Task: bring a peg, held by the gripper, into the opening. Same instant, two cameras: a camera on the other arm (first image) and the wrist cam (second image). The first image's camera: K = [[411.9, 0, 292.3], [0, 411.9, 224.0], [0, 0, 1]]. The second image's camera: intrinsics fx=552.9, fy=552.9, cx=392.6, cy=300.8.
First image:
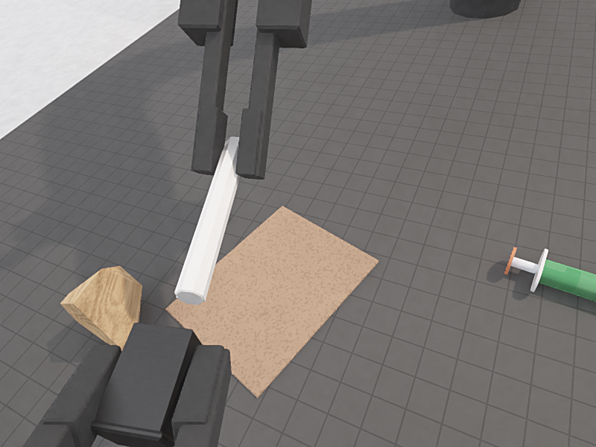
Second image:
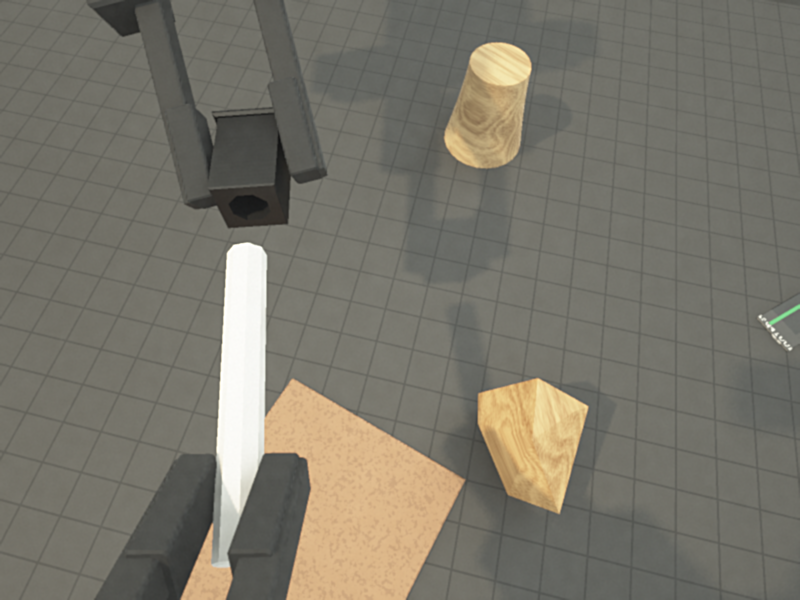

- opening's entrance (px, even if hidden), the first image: [173, 338]
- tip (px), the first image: [189, 298]
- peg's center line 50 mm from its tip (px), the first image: [222, 191]
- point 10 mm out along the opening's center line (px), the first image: [183, 309]
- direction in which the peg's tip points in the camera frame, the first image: [-0.12, 0.77, -0.63]
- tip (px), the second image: [247, 252]
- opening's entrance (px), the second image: [249, 207]
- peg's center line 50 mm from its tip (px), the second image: [241, 427]
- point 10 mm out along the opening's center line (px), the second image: [247, 235]
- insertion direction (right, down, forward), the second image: [-0.05, -0.87, 0.49]
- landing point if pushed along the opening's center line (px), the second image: [251, 211]
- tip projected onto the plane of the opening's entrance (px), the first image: [174, 340]

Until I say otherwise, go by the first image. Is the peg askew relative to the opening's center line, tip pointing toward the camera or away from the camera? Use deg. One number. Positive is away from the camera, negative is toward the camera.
-2

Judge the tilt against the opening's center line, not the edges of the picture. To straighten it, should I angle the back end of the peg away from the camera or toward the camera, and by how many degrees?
Toward the camera, 2 degrees

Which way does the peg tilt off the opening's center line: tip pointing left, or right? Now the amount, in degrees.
right, 2°

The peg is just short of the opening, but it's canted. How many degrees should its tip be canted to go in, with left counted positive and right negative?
+2°

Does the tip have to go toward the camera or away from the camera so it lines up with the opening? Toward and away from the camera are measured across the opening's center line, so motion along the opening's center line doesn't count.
toward

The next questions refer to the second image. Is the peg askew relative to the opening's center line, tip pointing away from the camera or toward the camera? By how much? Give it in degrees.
0°

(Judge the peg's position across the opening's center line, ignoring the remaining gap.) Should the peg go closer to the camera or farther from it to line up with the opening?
Closer

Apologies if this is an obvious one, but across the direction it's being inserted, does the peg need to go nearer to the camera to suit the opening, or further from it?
nearer
